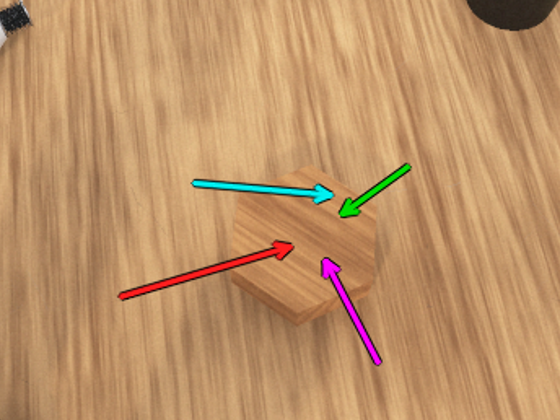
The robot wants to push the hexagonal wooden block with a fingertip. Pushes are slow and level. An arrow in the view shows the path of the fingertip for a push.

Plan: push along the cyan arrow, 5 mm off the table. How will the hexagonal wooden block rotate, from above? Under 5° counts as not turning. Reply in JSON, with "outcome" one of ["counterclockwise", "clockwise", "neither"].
{"outcome": "clockwise"}

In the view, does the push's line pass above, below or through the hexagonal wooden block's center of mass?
Above it

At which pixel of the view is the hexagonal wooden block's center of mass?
(303, 244)

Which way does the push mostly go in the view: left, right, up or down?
right

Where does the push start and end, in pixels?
From (194, 183) to (329, 195)
